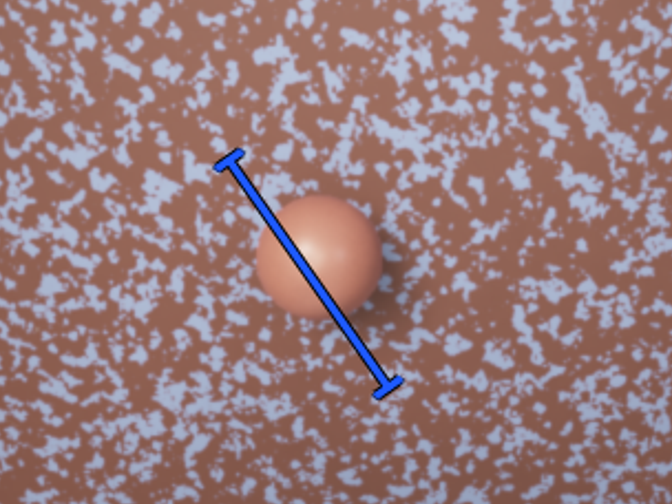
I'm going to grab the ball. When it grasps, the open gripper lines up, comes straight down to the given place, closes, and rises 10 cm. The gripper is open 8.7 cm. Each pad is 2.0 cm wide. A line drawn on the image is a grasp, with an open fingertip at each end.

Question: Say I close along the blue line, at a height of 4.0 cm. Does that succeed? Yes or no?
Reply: No
